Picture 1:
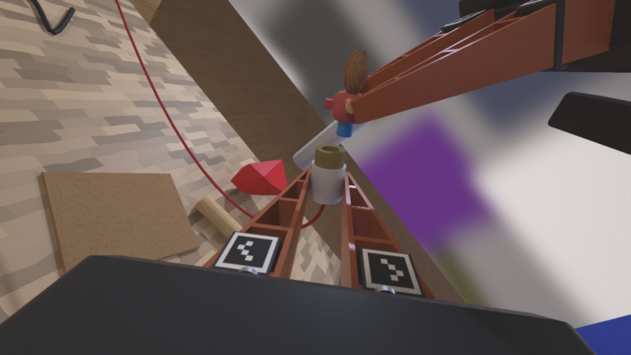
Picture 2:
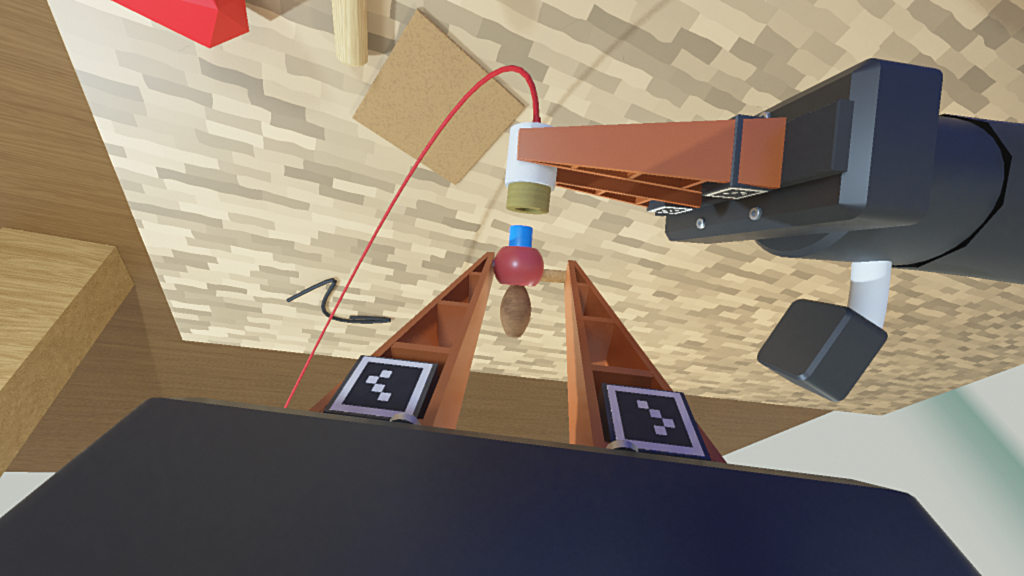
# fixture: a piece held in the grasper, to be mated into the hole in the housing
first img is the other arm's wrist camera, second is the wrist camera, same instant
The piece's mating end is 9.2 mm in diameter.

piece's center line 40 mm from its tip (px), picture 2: (514, 328)
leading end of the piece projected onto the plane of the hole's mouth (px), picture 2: (523, 206)
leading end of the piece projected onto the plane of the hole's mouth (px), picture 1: (342, 148)
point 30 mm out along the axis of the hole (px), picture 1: (336, 94)
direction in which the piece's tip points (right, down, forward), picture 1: [-0.13, 0.89, 0.44]
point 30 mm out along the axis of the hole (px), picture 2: (519, 282)

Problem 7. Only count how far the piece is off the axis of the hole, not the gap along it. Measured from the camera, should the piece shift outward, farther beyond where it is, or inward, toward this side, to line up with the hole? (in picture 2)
Outward
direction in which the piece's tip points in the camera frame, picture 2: [0.07, -1.00, 0.00]
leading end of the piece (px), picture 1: (343, 135)

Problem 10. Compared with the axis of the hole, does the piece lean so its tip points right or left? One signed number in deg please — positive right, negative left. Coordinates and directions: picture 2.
-2

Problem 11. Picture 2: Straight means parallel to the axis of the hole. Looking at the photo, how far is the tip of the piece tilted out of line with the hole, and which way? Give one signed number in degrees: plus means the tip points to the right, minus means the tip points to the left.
-2°
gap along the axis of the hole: 7.9 mm
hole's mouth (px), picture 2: (527, 210)
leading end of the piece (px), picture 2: (521, 227)
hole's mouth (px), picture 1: (330, 148)

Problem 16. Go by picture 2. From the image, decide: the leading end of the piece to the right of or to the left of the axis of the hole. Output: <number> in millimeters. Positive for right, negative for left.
-1.6

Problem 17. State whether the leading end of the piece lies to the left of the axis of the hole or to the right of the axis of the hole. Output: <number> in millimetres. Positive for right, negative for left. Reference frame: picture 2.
-1.6

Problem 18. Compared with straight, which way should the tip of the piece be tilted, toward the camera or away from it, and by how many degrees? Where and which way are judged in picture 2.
Toward the camera, 3°
